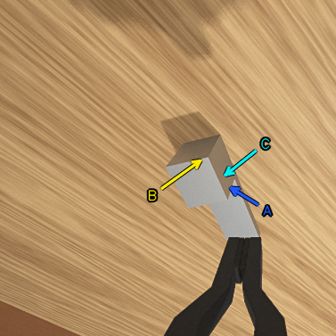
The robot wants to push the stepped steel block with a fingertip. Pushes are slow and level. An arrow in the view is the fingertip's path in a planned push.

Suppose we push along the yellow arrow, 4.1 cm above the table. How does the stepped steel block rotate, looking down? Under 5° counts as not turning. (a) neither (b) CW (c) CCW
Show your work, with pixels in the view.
The push goes from (162, 188) to (200, 160).
In the view, it goes mostly right.
The center of mass is at (214, 184). Projected to the push's height, it's at (208, 198).
The push's line passes above the center of mass.
Pushing right, above the center of mass, turns it clockwise.
Answer: b
